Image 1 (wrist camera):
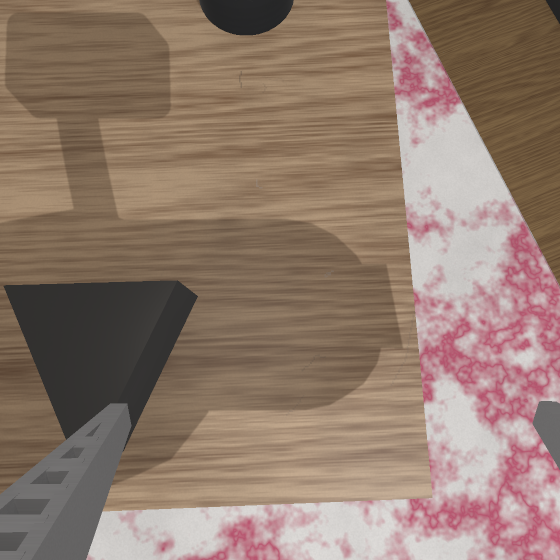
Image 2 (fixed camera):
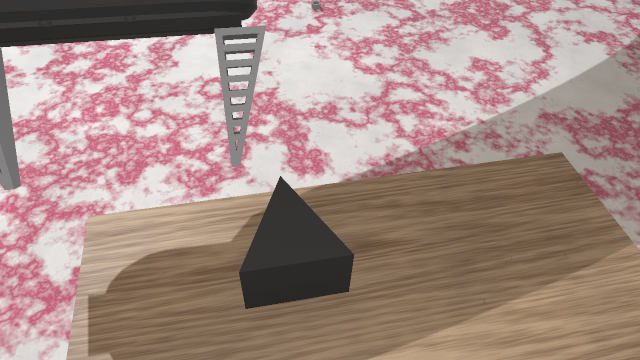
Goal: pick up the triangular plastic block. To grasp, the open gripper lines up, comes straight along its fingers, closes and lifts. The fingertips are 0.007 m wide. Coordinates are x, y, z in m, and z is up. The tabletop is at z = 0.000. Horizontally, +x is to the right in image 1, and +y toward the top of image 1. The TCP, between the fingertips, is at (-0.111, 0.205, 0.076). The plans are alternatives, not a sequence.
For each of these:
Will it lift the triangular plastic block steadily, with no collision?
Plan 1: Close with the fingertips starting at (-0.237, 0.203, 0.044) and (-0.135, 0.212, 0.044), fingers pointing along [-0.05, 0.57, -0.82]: No.
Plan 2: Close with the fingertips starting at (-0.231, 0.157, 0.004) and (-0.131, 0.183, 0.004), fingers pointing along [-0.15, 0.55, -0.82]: No.
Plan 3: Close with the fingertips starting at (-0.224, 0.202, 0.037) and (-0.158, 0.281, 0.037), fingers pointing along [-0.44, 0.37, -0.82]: No.
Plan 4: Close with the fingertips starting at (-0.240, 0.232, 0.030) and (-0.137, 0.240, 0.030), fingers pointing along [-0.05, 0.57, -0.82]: Yes.
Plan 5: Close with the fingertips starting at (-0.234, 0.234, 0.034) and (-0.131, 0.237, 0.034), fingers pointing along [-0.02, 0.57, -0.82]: Yes.
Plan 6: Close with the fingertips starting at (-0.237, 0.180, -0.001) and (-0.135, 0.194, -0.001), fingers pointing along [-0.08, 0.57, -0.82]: No.
